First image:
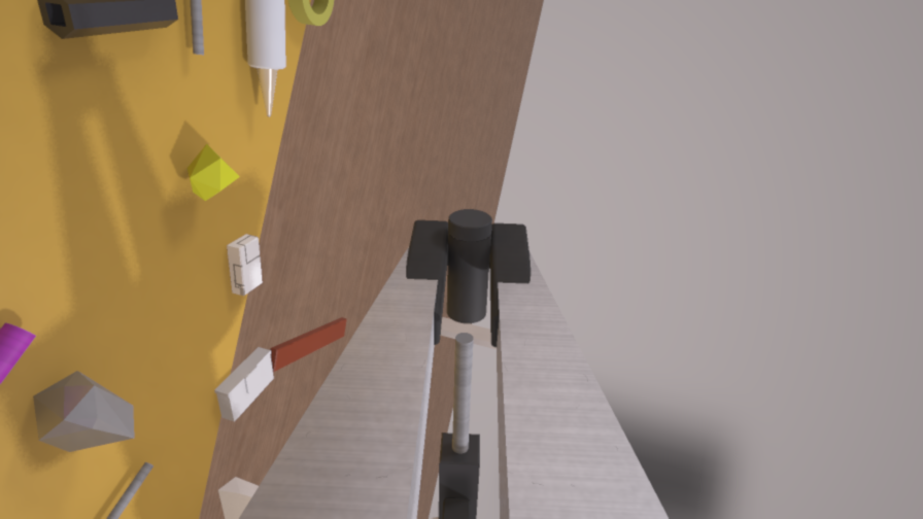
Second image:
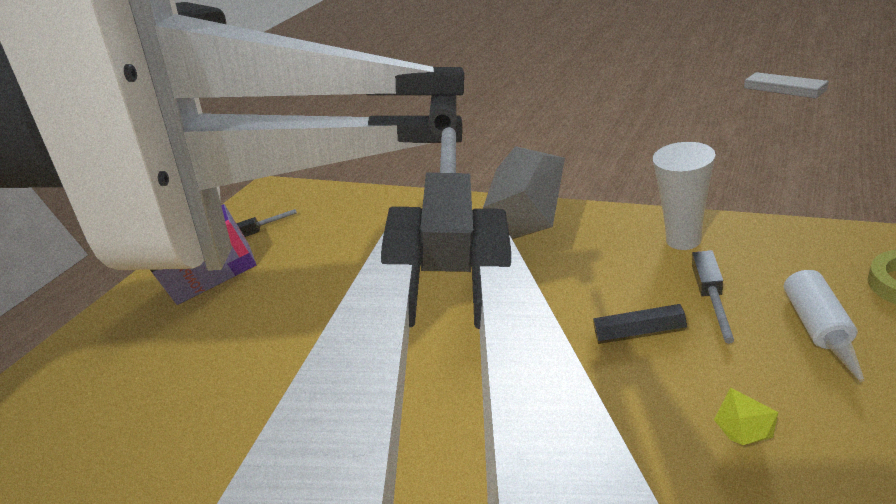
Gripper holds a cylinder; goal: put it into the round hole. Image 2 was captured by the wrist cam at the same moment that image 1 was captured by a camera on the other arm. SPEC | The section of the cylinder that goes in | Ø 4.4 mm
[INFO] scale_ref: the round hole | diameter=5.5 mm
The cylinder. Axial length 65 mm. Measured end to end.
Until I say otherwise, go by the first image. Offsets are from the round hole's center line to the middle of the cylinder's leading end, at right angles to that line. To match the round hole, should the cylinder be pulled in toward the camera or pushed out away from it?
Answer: Pulled in
